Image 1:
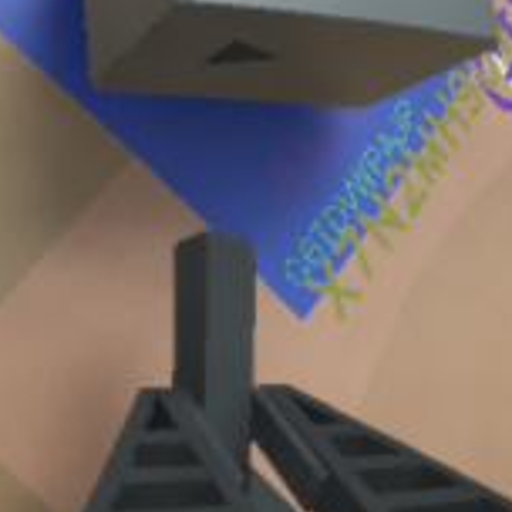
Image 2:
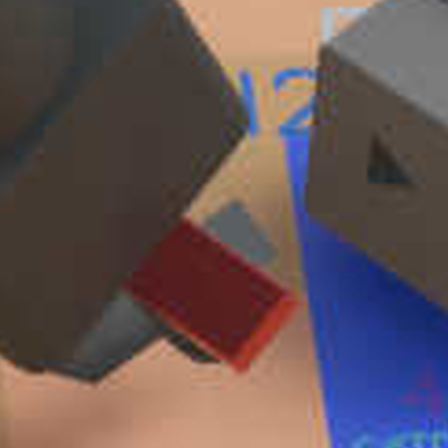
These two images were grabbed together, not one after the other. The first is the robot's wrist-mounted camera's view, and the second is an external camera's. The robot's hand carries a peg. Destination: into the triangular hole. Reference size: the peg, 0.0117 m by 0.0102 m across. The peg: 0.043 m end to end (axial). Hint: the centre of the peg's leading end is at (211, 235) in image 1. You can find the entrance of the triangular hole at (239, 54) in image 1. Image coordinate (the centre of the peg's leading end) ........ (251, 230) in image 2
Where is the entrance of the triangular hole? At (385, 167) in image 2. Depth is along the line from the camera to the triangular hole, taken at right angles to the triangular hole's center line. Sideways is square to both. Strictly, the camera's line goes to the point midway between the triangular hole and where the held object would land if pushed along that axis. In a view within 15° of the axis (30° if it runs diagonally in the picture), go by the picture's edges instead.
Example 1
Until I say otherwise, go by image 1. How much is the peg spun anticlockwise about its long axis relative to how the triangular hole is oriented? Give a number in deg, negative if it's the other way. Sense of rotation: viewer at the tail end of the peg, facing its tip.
0
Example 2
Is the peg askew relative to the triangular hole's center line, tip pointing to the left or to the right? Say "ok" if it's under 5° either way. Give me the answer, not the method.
ok
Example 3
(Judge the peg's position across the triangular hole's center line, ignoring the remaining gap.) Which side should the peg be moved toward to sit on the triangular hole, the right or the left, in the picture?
right
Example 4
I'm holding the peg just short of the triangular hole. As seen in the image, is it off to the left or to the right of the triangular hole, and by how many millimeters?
To the left, 5.8 mm
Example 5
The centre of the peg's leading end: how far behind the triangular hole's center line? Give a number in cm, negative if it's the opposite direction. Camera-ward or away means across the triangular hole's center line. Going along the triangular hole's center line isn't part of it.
-0.29
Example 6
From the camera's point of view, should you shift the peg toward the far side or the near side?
The far side
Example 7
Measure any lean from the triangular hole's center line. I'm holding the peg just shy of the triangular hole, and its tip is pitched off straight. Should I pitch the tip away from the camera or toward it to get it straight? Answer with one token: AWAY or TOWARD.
TOWARD
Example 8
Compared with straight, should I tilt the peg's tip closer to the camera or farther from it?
Closer to the camera.
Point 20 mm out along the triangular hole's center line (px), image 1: (250, 191)
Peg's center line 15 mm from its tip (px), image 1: (211, 345)
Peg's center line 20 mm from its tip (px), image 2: (165, 290)
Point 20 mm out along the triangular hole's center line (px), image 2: (306, 231)
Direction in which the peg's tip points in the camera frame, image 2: [0.71, -0.52, 0.47]
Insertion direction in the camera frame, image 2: [0.68, -0.56, 0.47]
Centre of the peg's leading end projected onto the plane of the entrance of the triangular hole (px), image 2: (356, 147)
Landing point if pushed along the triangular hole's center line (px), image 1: (199, 51)
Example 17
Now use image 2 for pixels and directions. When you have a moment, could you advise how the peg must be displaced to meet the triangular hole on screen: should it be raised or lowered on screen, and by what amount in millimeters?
Lowered, 5.7 mm
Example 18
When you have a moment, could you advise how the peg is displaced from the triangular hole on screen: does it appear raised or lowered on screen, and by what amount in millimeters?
Raised, 5.7 mm
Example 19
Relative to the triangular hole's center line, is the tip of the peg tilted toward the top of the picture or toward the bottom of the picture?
Down
